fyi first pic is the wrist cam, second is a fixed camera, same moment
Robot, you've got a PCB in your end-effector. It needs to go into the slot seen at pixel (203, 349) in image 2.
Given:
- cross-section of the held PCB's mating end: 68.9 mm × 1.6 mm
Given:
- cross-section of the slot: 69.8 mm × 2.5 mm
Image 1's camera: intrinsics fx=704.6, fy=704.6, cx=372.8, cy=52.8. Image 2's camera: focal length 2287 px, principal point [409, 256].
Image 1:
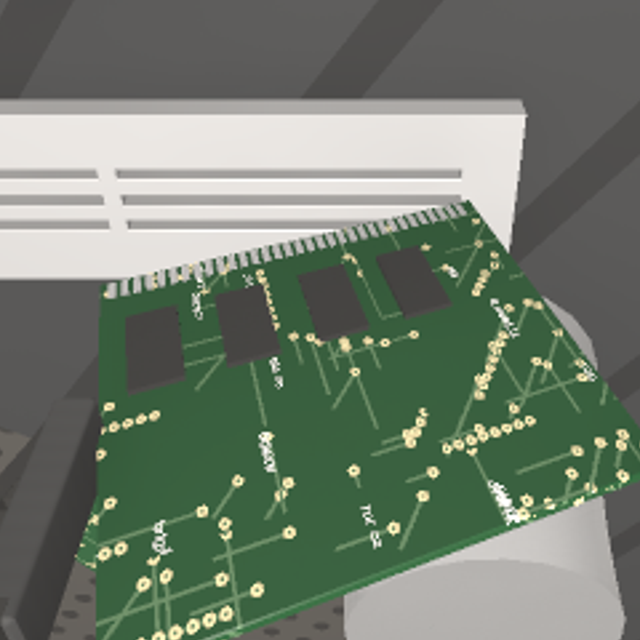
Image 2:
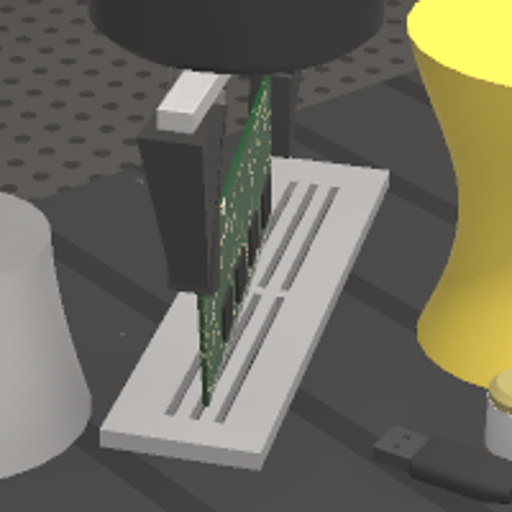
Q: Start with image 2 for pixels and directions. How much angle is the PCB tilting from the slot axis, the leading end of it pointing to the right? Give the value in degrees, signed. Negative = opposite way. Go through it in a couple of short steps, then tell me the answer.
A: Leading end at [238, 311]
50 mm back along its center line: [234, 185]
If it were straight, that would be at [240, 148]
The difference has a component of 6.3 px to the left
At about 3.83 px/mm, that's 6.3 / 3.83 = 1.6 mm
Its rear end leans asin(1.6 / 50) = 2° that way, so its leading end points to the right
So: 2
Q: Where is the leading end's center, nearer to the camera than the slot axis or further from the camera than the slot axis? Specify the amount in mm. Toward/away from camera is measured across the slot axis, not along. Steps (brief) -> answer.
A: Image 2: leading end at [238, 311], slot at [203, 349]
Image 1: leading end at [298, 242], slot at [292, 226]
Let g be the gap along the axis, d the offset away from image 2's camera, and s the offset to the right in image 2
s ≈ 9.6 mm
In image 2 it looks 10.5 mm out along the axis: 0.85 g + 0.52 d = 10.5
In image 1 it looks 1.6 mm across the axis (right is positive): -0.91 d - 0.41 s = 1.6
Solving: g = 16.1 mm, d = -6.1 mm
So: 6.1 mm nearer
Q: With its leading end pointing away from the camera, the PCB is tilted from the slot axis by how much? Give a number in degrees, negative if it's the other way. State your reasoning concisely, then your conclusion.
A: If it were straight, the PCB would be seen about 60° from end-on
It's seen about 41° from end-on
Its rear end leans 60 - 41 = 19° nearer to the camera, so its leading end points further from the camera
So: 19
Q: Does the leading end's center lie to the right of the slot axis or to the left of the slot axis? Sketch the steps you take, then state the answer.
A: Leading end at [238, 311], slot at [203, 349]
Gap along the axis ≈ 16.0 mm
Pushed straight in, it lands at [238, 360]
Its miss has a component of 34.5 px to the right
Scale that way ≈ 3.59 px/mm
Offset = 34.5 / 3.59 = 9.6 mm
So: right
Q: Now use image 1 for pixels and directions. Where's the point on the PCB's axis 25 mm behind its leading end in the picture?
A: [336, 346]
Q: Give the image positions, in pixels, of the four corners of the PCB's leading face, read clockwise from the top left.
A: [108, 282], [462, 200], [462, 207], [109, 289]
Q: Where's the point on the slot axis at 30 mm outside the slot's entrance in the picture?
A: [275, 346]
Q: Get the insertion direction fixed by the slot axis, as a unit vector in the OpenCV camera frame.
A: [0.00, -0.48, 0.88]
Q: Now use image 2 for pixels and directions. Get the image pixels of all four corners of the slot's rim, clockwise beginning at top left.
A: [230, 290], [239, 291], [173, 414], [164, 413]
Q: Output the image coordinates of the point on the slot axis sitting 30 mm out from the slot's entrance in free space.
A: [204, 256]
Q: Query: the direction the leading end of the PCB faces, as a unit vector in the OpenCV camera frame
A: [-0.03, 0.67, 0.74]
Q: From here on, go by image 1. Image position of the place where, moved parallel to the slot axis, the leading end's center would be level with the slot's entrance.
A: [305, 185]
